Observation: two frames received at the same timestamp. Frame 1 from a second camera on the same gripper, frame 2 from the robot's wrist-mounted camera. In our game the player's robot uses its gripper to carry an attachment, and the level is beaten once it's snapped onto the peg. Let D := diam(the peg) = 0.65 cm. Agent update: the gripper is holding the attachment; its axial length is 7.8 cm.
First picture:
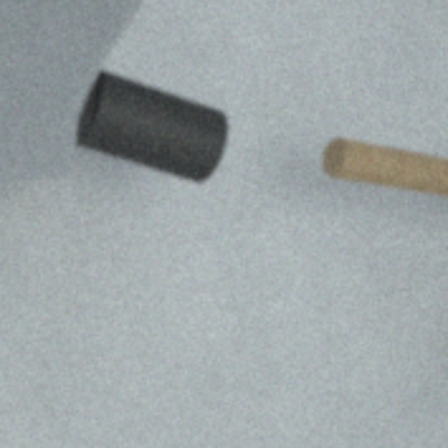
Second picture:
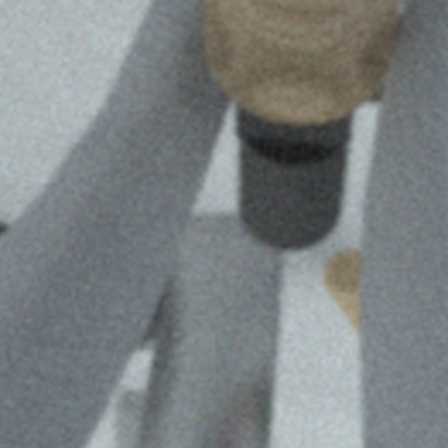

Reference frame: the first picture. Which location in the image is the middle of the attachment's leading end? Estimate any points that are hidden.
(210, 147)

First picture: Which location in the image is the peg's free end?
(333, 157)

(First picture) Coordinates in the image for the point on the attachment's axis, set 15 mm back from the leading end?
(117, 116)

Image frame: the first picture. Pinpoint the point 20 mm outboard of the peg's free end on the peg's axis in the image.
(232, 138)

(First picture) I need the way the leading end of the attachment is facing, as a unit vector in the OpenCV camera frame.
[0.90, 0.25, 0.35]

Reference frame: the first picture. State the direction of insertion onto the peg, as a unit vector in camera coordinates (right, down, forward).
[0.84, 0.08, 0.53]

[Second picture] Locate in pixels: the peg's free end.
(348, 272)

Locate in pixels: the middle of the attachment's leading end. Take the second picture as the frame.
(290, 206)

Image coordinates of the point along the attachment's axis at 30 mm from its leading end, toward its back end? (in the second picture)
(299, 60)

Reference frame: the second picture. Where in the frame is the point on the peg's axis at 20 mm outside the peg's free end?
(316, 220)

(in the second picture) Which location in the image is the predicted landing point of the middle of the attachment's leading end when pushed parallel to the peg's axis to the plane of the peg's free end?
(332, 271)

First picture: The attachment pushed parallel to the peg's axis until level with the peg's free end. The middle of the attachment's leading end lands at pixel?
(334, 168)

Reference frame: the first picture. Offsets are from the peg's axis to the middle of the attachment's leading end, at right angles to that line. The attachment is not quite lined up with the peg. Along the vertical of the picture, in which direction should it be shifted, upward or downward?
Upward

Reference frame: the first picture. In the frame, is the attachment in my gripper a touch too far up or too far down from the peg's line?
down

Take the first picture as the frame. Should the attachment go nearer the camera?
No

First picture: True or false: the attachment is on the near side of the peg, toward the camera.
True

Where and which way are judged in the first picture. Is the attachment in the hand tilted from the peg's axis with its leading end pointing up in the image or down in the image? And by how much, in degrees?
Down, 8°

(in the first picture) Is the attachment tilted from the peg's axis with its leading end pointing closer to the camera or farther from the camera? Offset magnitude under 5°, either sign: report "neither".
Closer

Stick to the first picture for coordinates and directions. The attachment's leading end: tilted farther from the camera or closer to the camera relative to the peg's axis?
Closer

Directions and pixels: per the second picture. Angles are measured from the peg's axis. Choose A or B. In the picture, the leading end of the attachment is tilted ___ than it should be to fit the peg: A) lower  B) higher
A
